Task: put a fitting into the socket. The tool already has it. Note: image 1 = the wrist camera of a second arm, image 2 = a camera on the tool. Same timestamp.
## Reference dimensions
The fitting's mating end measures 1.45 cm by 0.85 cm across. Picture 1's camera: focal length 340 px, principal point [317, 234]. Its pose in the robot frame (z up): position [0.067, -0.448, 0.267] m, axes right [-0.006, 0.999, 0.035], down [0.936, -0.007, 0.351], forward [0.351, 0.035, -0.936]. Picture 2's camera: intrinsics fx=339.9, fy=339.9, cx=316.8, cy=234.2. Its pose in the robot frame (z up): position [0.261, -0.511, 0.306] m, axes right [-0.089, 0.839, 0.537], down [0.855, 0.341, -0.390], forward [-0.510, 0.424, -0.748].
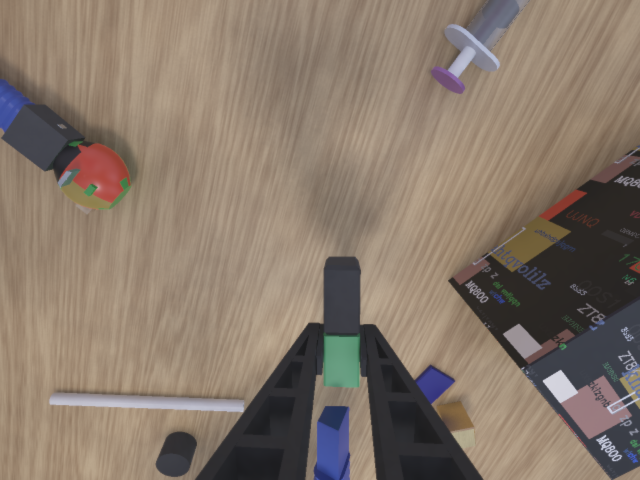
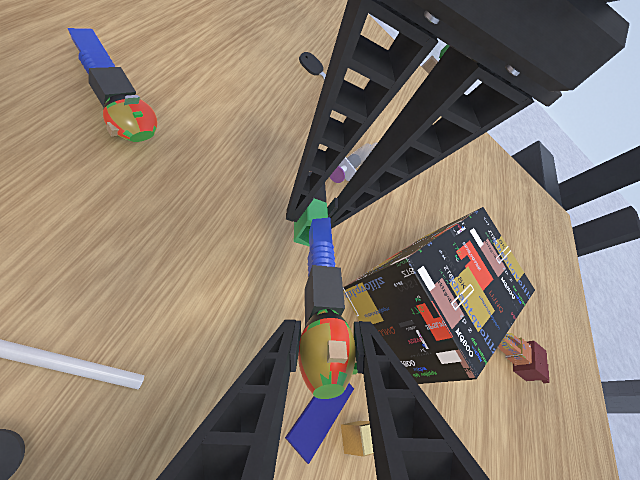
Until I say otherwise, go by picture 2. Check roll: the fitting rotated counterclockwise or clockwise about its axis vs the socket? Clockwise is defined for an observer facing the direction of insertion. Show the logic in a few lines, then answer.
Across its tip, its midline runs from [310, 225] to [326, 226]
Matched to the socket, that would run from [311, 223] to [325, 228]
So it's rolled about 15° counterclockwise
Final answer: Counterclockwise

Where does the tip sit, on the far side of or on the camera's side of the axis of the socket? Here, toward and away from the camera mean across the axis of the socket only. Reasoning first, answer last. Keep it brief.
Picture 2: tip at [318, 226], socket at [310, 234]
Picture 1: tip at [332, 415], socket at [341, 373]
Let g be the gap along the axis, d the offset away from picture 2's camera, and s the offset to the right in picture 2
s ≈ 4.4 mm
In picture 2 it looks -4.2 mm out along the axis: 0.74 g + 0.67 d - 0.01 s = -4.2
In picture 1 it looks 13.9 mm out along the axis: 0.88 g - 0.43 d + 0.23 s = 13.9
Solving: g = 7.5 mm, d = -14.5 mm
Final answer: Camera's side

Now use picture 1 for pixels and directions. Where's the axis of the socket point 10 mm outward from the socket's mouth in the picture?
[341, 396]

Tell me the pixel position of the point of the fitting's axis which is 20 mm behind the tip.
[332, 467]

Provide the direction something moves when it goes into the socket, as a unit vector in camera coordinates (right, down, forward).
[0.00, -0.99, -0.12]

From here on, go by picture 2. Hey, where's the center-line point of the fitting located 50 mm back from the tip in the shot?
[323, 313]

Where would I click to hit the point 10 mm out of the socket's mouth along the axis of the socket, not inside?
[311, 248]

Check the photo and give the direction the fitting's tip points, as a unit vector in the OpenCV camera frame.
[-0.04, -0.74, 0.67]

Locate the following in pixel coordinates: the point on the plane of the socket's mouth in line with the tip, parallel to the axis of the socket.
[318, 215]

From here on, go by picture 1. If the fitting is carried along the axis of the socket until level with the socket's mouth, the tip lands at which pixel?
[332, 394]
